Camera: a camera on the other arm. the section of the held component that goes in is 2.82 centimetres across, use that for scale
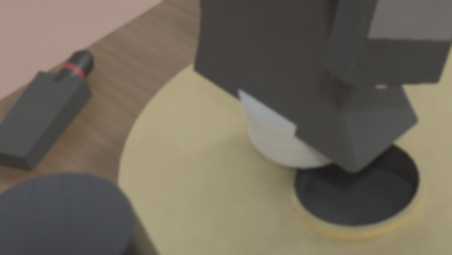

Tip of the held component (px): (307, 127)
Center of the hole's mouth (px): (356, 179)
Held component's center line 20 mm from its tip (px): (297, 57)
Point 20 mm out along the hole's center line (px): (350, 111)
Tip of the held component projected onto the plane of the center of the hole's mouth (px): (309, 139)

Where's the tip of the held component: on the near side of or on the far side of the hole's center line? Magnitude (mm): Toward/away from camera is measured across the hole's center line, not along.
15.5 mm to the far side

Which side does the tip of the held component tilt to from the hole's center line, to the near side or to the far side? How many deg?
1° to the far side
